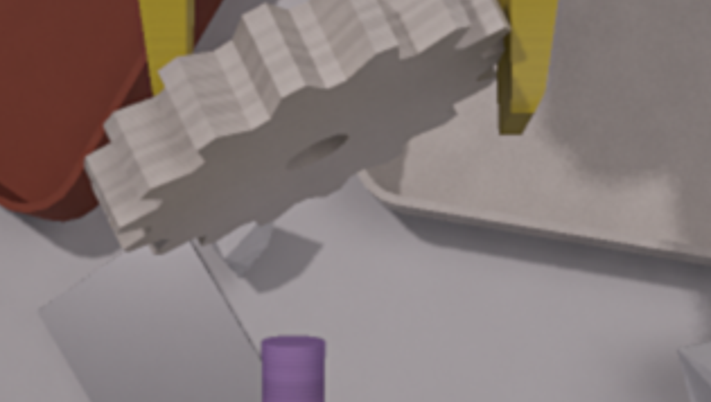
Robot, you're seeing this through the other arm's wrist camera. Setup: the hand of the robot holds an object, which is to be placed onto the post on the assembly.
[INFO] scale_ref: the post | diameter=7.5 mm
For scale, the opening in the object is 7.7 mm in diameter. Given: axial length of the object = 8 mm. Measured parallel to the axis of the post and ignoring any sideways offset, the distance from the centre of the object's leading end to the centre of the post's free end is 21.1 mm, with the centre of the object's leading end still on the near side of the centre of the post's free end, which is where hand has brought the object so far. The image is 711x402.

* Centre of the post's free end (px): [293, 341]
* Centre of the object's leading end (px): [316, 152]
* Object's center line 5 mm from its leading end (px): [296, 110]
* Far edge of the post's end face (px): [293, 335]
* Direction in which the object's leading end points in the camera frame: [0.44, 0.90, 0.00]
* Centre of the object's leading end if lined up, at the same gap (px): [293, 151]
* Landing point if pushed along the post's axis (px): [315, 344]
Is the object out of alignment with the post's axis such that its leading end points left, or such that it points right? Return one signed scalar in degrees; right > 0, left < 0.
26
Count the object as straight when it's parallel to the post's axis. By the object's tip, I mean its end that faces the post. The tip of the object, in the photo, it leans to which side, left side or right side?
right
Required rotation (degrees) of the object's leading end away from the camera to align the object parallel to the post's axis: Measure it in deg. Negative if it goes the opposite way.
17
